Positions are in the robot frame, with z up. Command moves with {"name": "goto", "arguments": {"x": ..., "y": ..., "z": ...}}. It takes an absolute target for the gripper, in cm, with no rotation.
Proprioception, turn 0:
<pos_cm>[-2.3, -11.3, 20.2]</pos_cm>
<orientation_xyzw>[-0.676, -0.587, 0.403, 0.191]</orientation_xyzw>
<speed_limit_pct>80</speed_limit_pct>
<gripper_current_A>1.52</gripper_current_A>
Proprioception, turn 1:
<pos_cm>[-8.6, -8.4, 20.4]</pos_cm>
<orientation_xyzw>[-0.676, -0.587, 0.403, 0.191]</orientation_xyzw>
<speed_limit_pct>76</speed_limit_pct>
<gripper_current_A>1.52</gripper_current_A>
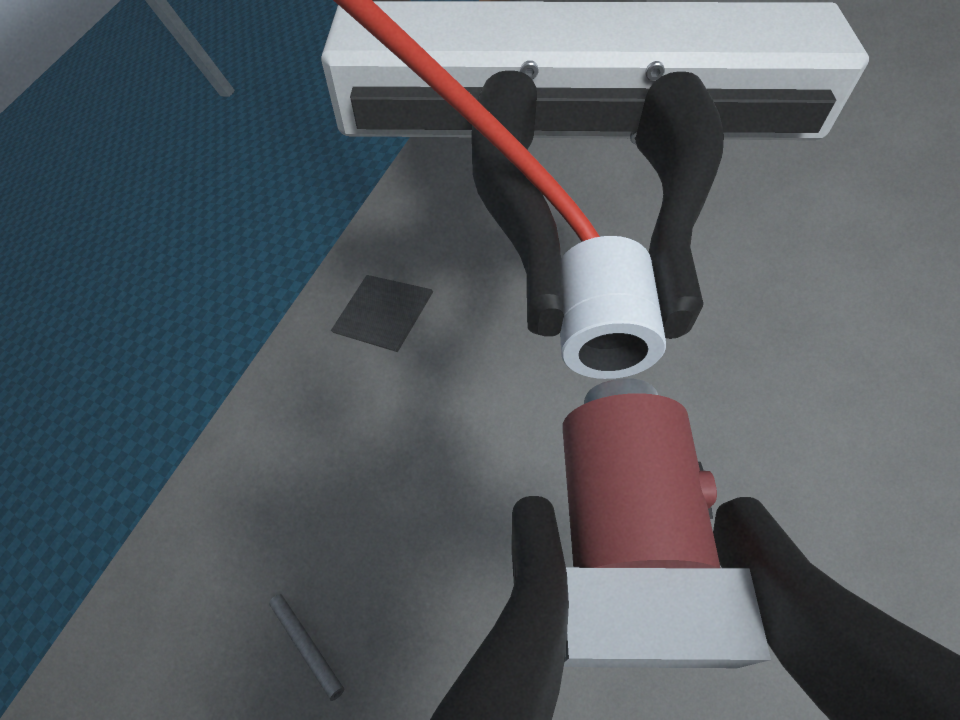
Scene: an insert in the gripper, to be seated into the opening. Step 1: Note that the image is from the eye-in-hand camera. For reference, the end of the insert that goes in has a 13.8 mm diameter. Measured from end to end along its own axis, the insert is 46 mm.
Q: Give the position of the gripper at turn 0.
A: [-2.3, -11.3, 20.2]

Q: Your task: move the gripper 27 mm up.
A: {"name": "goto", "arguments": {"x": -8.6, "y": -8.4, "z": 23.1}}
